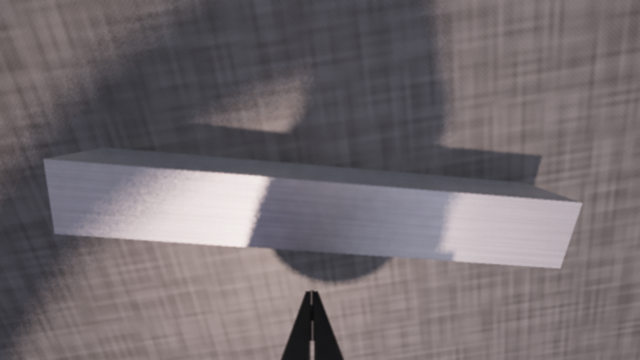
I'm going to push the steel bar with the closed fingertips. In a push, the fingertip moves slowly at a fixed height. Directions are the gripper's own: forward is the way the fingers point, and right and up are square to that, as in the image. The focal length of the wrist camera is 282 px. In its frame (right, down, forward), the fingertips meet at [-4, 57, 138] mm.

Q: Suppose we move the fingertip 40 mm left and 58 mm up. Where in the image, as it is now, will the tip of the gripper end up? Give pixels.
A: [218, 182]

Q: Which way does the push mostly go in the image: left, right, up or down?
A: up

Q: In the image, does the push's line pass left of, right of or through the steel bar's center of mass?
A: Left of it

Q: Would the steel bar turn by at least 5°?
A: Yes.

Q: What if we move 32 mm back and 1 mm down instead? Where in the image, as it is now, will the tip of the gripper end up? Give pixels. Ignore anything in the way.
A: [312, 352]

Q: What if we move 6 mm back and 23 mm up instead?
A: [311, 261]

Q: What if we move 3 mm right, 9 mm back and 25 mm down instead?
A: [317, 352]
